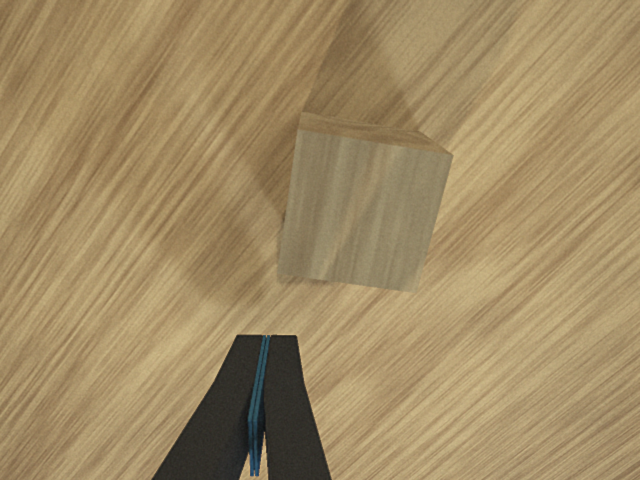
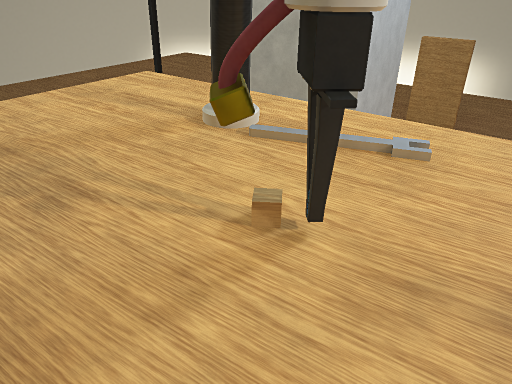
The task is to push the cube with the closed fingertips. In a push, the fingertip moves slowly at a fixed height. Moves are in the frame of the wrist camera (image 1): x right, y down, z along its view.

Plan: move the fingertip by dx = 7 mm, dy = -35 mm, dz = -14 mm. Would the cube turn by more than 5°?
Yes.

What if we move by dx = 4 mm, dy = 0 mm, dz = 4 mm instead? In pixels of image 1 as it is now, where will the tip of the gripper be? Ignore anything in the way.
[284, 354]
